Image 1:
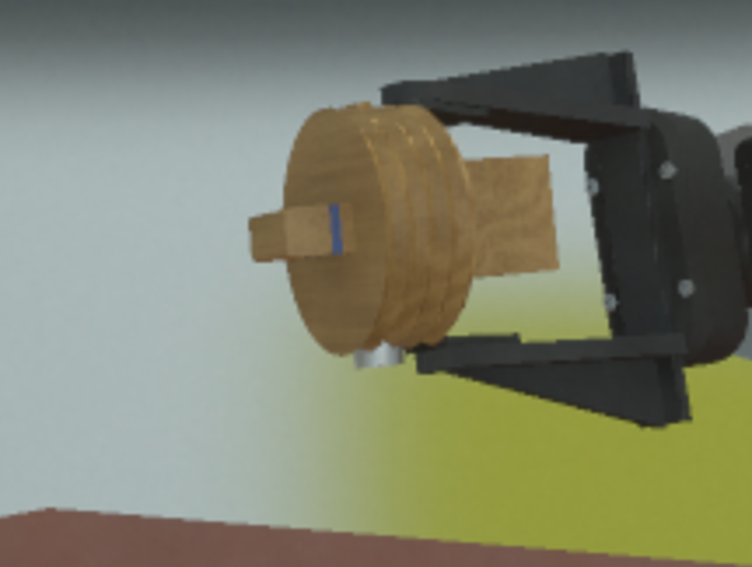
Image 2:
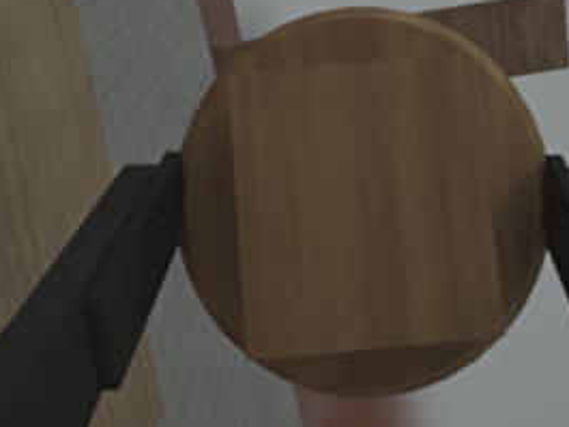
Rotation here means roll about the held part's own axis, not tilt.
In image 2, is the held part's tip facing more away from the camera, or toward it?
away

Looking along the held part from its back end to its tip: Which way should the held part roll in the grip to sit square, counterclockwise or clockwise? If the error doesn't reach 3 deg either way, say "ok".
clockwise
